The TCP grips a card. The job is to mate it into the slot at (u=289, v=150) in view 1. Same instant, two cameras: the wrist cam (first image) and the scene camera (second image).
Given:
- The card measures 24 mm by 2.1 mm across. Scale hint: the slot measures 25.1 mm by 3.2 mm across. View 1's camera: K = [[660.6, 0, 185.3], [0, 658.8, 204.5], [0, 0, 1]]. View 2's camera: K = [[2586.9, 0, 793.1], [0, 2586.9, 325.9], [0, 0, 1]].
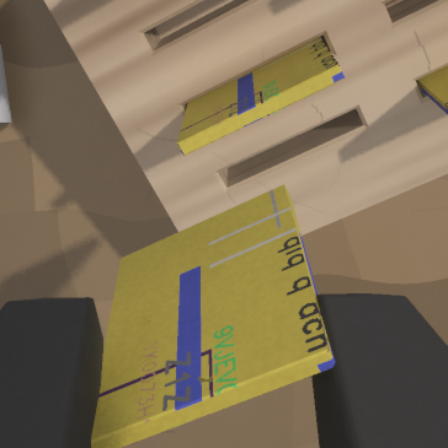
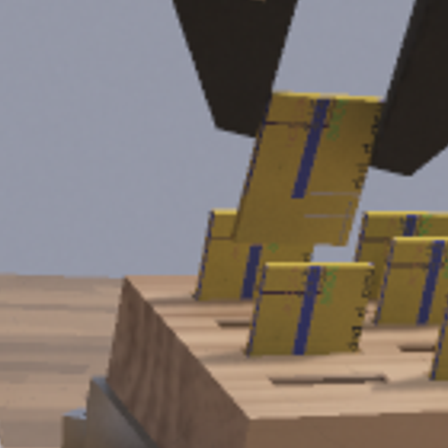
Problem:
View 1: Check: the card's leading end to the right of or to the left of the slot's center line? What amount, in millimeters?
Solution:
13.2 mm left
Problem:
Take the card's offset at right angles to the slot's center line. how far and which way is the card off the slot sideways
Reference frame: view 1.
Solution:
13.2 mm left
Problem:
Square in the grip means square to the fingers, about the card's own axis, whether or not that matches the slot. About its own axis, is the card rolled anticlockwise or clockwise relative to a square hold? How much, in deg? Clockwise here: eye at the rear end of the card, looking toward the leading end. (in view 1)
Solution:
26.5 deg anticlockwise
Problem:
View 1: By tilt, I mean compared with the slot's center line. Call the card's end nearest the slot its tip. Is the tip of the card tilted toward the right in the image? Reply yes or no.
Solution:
no
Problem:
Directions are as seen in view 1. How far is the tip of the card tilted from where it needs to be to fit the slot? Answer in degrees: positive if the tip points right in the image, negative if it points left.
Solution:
-2.9°
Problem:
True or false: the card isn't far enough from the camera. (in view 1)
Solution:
False
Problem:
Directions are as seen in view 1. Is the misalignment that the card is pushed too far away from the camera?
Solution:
Yes
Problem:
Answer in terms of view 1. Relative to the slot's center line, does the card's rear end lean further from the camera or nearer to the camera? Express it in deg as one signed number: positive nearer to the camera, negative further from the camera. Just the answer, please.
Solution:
-4.8
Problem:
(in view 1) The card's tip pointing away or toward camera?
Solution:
toward
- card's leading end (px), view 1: [203, 227]
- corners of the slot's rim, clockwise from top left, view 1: [218, 173], [356, 109], [364, 126], [226, 189]
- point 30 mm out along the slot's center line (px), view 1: [306, 226]
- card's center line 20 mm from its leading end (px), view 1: [205, 322]
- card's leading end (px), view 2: [289, 242]
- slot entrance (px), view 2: [329, 379]
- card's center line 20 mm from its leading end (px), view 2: [313, 151]
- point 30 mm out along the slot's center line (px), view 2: [358, 242]
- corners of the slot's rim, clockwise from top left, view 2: [268, 377], [382, 374], [389, 381], [275, 384]
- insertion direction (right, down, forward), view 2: [-0.25, 0.90, 0.35]
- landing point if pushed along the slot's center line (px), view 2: [263, 370]
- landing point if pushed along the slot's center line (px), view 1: [211, 158]
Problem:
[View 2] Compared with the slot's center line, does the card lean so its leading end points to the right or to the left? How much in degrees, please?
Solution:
3.4 deg left
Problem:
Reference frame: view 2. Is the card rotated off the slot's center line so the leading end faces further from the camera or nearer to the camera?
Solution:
further
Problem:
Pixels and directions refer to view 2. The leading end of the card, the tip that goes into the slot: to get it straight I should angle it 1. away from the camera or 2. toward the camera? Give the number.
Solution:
2
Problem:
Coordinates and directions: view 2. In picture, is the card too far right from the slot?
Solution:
No
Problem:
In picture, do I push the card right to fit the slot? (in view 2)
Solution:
Yes
